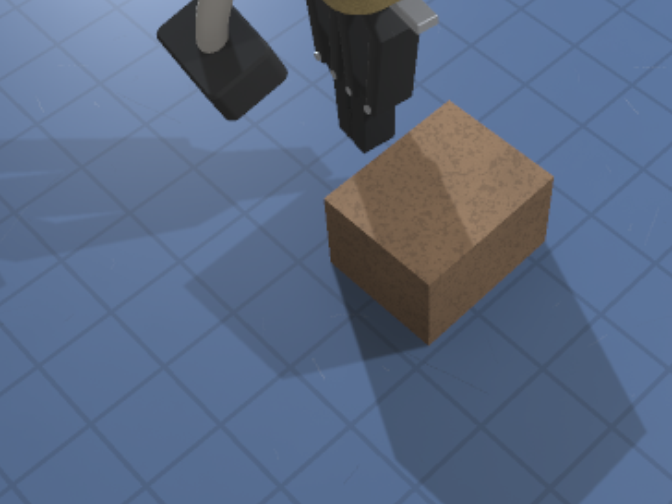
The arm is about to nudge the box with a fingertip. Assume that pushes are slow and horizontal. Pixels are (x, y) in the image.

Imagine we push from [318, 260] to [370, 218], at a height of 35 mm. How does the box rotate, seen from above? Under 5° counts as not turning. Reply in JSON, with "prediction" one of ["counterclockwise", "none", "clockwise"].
{"prediction": "clockwise"}

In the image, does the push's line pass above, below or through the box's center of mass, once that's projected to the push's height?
Above it

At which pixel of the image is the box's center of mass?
[439, 220]
